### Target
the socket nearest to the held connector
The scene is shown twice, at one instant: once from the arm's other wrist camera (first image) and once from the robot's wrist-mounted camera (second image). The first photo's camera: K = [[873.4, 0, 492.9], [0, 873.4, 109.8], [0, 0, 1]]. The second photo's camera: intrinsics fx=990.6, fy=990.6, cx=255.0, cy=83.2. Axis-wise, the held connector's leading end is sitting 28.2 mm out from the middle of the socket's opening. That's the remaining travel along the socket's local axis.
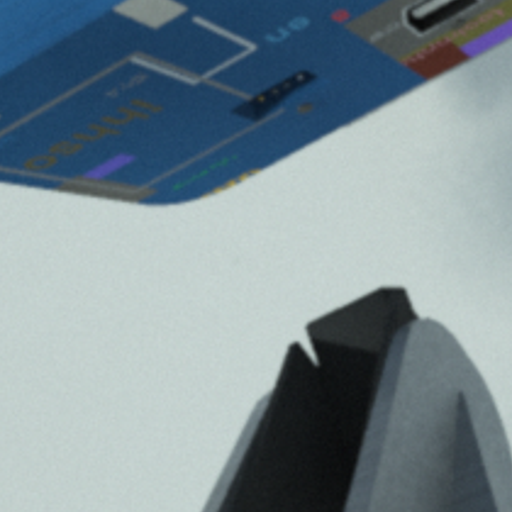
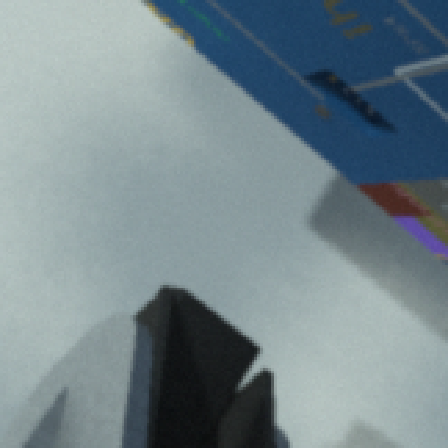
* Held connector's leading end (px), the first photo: (355, 305)
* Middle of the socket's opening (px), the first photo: (279, 96)
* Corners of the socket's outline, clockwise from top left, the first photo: (227, 111), (303, 69), (330, 82), (257, 122)
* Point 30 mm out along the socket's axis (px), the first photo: (360, 320)
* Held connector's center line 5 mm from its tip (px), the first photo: (370, 345)
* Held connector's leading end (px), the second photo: (212, 315)
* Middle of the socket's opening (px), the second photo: (349, 104)
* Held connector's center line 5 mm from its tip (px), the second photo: (185, 357)
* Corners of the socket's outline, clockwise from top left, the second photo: (299, 76), (328, 68), (401, 133), (369, 138)
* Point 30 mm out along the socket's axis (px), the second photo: (202, 331)
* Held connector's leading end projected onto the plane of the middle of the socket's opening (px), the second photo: (349, 104)
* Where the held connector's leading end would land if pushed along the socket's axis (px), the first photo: (279, 96)

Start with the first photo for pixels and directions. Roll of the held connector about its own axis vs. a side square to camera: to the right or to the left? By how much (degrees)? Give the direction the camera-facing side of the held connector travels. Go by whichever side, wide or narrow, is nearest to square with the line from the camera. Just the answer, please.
Left, 24°

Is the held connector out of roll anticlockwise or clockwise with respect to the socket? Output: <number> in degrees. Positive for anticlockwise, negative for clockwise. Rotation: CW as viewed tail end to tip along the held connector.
0

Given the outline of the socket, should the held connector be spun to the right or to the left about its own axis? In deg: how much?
0°
